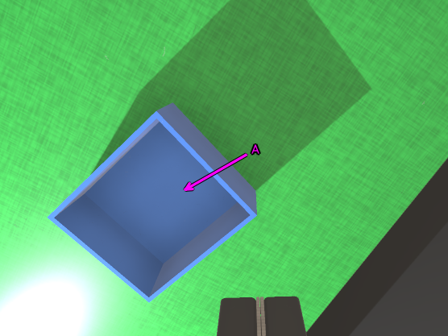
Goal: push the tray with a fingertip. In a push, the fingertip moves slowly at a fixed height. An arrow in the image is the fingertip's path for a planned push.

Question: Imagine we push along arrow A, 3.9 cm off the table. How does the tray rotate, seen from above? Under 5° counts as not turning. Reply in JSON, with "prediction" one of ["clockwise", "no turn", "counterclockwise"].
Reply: {"prediction": "no turn"}
